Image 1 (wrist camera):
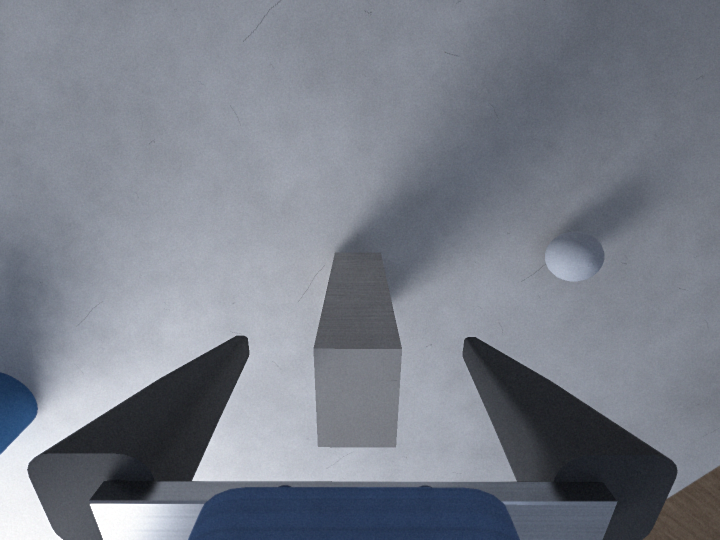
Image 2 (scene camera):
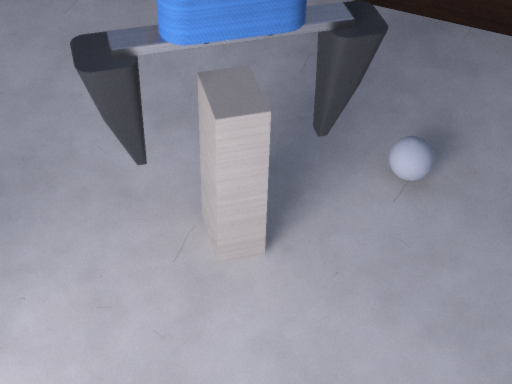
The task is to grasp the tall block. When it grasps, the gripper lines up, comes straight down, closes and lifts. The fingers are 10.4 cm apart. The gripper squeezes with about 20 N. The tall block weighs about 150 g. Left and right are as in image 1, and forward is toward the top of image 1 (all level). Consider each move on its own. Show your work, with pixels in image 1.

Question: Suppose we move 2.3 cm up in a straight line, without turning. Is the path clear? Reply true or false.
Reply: Path of the gripper's tip: (356, 346) to (356, 376)
Height above the table: 7.8 cm to 10.1 cm
Nothing is in the way.
Answer: true

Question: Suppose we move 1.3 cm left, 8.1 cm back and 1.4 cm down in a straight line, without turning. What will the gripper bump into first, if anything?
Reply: Path of the gripper's tip: (356, 346) to (335, 448)
Height above the table: 7.8 cm to 6.4 cm
Nothing is in the way.
Answer: Nothing

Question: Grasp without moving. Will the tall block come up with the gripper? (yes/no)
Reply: Open fingertips: (248, 345) and (463, 347)
Their height above the table: 7.8 cm
Way in: clear.
The fingers overlap it by 3.8 cm from their tips.
Width at the pads: 3.0 cm
Once gripped, the pads press on it head-on.
Weight: about 150 g
Center of mass: (357, 324), 0.2 cm horizontally from the middle of where it's gripped
The pads can hold that.
Answer: yes

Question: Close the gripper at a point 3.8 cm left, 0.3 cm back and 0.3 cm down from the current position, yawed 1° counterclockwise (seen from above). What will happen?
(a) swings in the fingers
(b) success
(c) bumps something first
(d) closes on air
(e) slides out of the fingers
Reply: Open fingertips: (174, 350) and (383, 347)
Their height above the table: 7.5 cm
Way in: a finger hits the tall block at (398, 396).
Answer: c

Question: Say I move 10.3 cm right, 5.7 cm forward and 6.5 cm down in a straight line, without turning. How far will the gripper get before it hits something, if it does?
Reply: Path of the gripper's tip: (356, 346) to (525, 206)
Height above the table: 7.8 cm to 1.3 cm
After 4.9 cm, a finger hits the tall block at (326, 309).
Answer: About 4.9 cm

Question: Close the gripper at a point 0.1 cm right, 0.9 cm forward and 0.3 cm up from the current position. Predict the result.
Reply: Open fingertips: (247, 331) and (469, 333)
Their height above the table: 8.0 cm
Way in: clear.
The fingers overlap it by 3.6 cm from their tips.
Width at the pads: 3.0 cm
Once gripped, the pads press on it head-on.
Weight: about 150 g
Center of mass: (357, 324), 0.8 cm horizontally from the middle of where it's gripped
The pads can hold that.
Answer: It's held firmly, and lifts cleanly.
